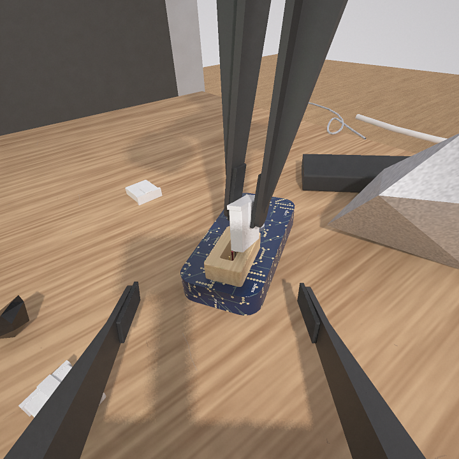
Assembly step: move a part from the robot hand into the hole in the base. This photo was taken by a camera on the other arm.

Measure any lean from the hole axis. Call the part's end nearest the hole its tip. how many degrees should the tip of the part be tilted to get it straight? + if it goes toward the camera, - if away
-17°
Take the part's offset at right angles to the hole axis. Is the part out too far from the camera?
No
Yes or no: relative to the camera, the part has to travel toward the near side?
No
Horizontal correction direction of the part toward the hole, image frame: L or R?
L
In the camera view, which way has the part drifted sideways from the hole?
To the right
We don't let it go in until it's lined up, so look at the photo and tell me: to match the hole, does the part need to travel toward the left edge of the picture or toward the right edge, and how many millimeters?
Toward the left edge, 6 mm
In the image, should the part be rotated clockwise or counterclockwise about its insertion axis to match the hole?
counterclockwise
